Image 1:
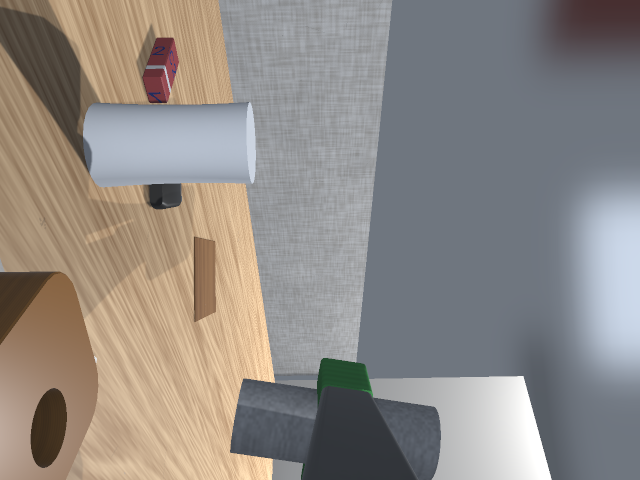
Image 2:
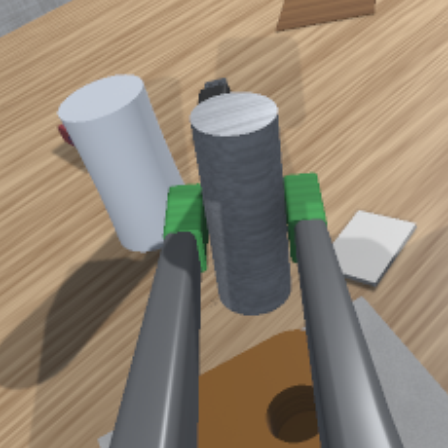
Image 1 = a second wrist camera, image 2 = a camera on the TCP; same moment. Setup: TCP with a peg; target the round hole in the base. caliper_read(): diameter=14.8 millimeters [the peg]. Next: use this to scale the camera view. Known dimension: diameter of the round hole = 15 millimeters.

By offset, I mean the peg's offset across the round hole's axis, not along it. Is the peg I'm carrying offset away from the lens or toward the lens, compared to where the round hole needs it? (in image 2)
It's offset away from the lens.
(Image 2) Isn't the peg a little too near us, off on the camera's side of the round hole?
No
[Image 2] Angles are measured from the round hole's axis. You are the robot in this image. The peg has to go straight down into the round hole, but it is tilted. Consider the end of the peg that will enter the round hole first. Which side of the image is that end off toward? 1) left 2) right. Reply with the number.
1
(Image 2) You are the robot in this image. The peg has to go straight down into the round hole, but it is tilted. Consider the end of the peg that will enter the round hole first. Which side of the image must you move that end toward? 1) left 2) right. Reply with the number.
2
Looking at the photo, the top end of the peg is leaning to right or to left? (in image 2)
right
